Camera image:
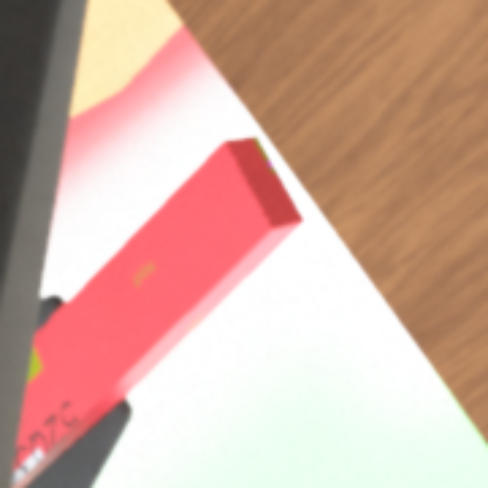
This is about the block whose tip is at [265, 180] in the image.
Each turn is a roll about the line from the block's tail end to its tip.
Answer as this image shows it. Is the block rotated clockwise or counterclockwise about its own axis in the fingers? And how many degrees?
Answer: 14° clockwise
